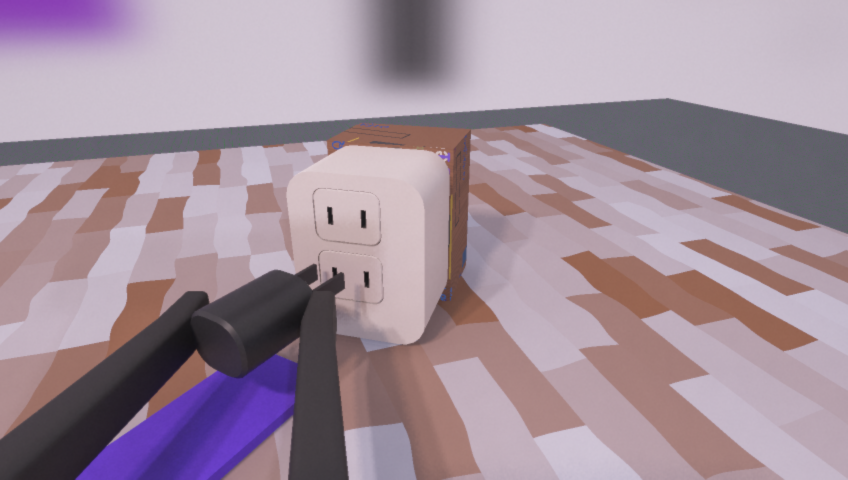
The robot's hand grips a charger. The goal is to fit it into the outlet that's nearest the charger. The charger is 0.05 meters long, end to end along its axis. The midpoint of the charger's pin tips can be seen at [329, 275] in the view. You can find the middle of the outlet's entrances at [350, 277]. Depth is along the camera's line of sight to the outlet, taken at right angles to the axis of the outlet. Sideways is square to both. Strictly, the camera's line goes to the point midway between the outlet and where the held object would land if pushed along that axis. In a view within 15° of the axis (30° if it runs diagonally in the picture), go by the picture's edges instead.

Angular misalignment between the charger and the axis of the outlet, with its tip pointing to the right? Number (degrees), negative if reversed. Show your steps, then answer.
Tip at [329, 275]
30 mm back along its center line: [267, 314]
If it were straight, that would be at [288, 319]
The difference has a component of 20.0 px to the left
At about 3.22 px/mm, that's 20.0 / 3.22 = 6.2 mm
Its tail end leans asin(6.2 / 30) = 12° that way, so its tip points to the right
=> 12
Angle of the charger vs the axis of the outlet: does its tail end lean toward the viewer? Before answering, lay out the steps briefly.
Tip at [329, 275]
30 mm back along its center line: [267, 314]
If it were straight, that would be at [288, 319]
The difference has a component of 12.6 px away from the viewer
At about 2.37 px/mm, that's 12.6 / 2.37 = 5.3 mm
Its tail end leans asin(5.3 / 30) = 10° that way, so its tip points toward the viewer
=> no
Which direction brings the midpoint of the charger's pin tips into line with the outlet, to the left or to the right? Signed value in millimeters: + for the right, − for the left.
6.2
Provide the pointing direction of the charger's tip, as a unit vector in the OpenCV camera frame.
[0.52, -0.36, 0.78]
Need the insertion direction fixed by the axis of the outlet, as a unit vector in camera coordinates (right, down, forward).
[0.26, -0.40, 0.88]
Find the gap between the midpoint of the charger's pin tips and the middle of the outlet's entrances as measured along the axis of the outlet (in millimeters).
6.7
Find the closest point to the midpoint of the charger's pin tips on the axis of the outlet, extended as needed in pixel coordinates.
[343, 286]
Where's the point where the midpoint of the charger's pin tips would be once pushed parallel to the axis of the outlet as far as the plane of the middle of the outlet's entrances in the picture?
[337, 267]
